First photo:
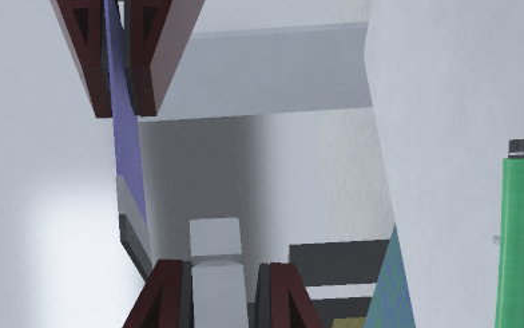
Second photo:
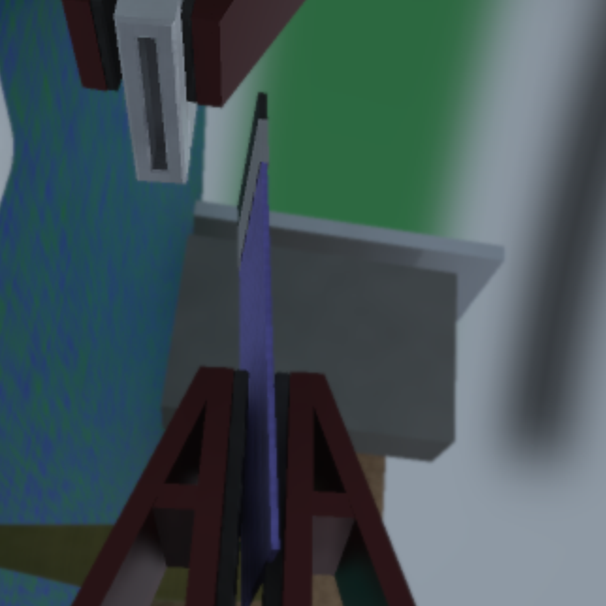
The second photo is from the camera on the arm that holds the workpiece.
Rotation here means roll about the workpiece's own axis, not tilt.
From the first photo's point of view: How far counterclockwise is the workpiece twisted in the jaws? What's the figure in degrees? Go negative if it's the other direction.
+7
